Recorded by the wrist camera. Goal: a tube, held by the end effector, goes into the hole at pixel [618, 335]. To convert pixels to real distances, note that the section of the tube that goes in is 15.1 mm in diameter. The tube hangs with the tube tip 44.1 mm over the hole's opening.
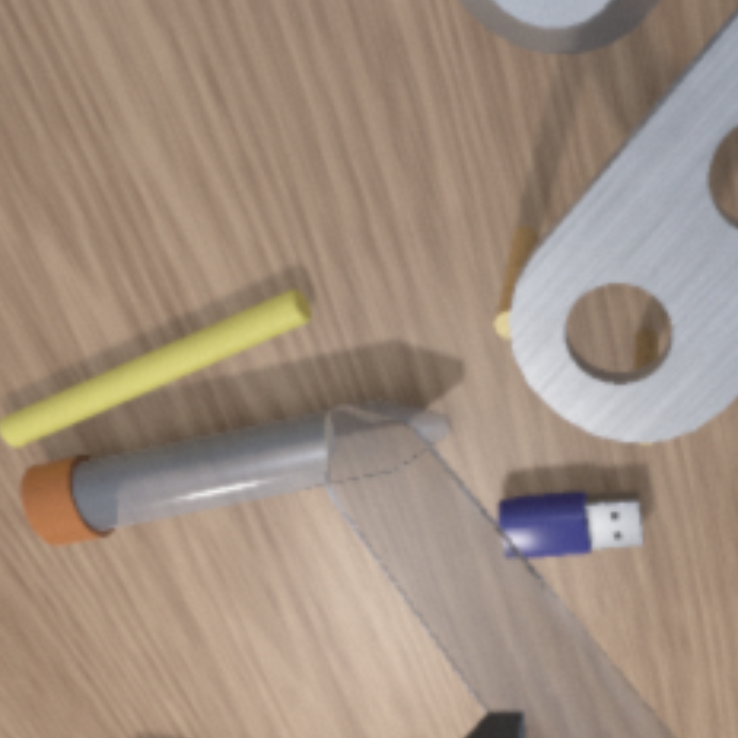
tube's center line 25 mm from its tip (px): [417, 518]
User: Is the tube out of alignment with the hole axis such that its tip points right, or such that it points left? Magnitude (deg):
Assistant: 33° left
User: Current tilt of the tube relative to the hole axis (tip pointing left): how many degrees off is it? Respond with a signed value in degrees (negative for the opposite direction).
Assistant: 33
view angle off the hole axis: 26°
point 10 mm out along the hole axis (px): [617, 363]
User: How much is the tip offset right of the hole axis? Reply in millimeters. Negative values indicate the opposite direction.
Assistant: -39.1
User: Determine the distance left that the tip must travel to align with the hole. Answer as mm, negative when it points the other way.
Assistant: -39.1
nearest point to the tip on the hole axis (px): [612, 476]
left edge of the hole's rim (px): [565, 322]
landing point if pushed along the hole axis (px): [388, 280]
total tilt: 33°
